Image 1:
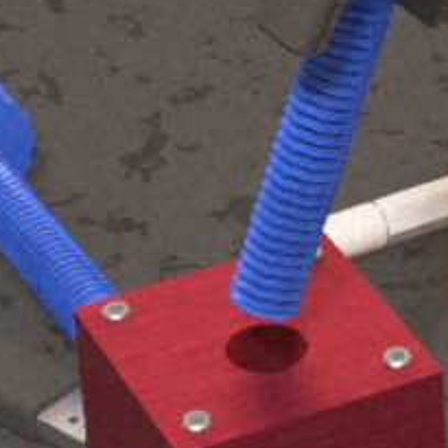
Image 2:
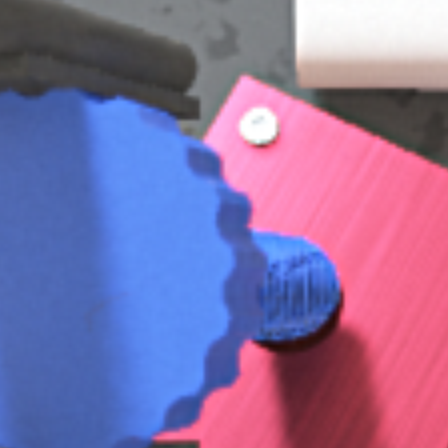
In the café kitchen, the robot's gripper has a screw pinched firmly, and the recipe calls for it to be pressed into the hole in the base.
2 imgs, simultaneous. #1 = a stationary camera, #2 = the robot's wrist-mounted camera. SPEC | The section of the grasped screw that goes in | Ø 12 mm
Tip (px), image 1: (262, 303)
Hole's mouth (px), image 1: (266, 348)
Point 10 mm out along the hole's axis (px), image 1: (263, 296)
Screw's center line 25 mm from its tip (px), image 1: (305, 165)
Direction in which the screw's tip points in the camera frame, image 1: [-0.28, 0.89, 0.36]
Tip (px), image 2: (290, 286)
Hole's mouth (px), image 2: (287, 300)
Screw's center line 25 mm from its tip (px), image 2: (230, 283)
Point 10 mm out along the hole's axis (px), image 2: (280, 272)
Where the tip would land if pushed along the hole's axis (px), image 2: (295, 308)
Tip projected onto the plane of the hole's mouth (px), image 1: (265, 343)
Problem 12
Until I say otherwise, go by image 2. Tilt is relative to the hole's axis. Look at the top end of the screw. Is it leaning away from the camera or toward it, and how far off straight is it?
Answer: Toward the camera, 15.8 degrees
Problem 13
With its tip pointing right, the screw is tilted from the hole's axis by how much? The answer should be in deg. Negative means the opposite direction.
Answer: 13.6
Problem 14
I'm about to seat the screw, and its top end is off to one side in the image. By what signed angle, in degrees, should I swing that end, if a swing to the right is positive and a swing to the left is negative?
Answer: 13.6°
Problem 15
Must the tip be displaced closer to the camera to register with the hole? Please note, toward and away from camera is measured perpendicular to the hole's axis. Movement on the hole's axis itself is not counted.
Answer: No
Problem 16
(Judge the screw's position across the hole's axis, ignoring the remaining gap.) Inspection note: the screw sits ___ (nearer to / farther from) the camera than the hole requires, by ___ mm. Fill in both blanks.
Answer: Nearer to, 1.2 mm
